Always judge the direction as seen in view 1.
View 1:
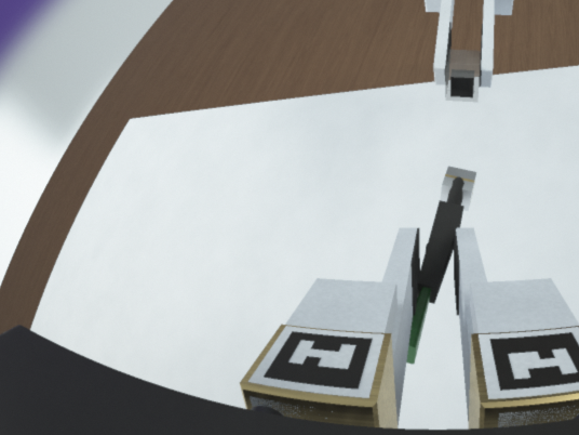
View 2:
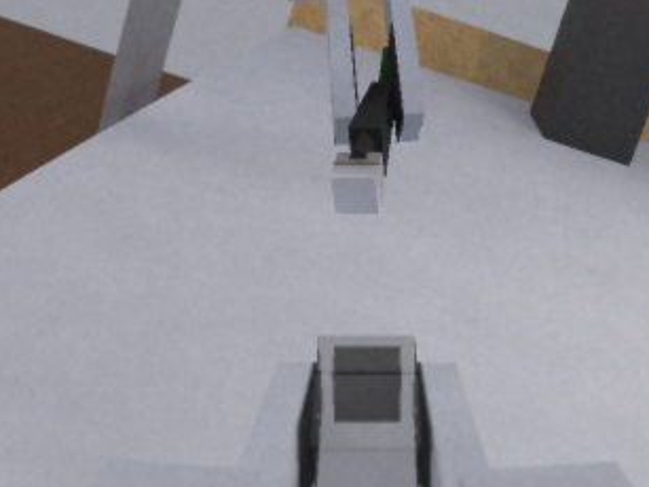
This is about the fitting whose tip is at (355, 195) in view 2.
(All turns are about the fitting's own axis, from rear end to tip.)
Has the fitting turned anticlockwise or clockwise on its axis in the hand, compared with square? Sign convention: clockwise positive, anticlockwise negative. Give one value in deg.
5
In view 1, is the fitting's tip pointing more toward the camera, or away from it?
away
